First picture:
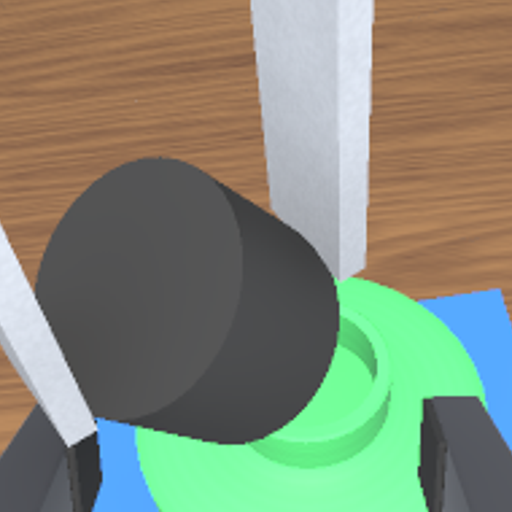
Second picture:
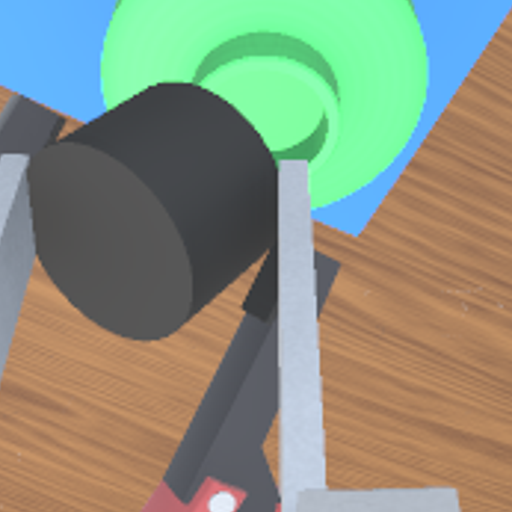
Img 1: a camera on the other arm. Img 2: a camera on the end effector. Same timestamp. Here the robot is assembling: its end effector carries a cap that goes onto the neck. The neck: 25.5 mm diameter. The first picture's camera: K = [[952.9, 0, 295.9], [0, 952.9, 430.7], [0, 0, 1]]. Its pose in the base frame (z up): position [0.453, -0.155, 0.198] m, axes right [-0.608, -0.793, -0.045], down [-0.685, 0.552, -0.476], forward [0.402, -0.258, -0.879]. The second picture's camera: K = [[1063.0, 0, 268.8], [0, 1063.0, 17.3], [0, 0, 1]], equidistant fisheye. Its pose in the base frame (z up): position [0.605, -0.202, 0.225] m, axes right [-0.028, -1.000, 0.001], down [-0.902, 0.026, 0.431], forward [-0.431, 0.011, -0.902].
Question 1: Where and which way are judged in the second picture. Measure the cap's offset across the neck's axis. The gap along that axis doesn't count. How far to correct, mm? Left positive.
-9.6 mm
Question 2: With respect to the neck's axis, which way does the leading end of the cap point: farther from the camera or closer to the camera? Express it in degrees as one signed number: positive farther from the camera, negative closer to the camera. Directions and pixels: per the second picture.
1
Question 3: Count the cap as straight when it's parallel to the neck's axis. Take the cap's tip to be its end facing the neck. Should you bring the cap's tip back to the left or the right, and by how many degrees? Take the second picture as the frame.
The left, 33°
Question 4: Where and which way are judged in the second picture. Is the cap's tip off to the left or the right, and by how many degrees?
The right, 33°
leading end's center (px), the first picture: [239, 331]
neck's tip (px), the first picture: [307, 365]
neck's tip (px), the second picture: [264, 126]
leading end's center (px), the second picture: [199, 175]
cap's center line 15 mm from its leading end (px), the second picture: [135, 221]
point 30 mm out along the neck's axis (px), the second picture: [263, 239]
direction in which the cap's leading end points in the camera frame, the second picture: [0.54, -0.32, 0.78]
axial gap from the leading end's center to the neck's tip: 16.0 mm
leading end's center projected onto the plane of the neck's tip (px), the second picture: [204, 119]
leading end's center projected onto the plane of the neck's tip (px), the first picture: [250, 393]
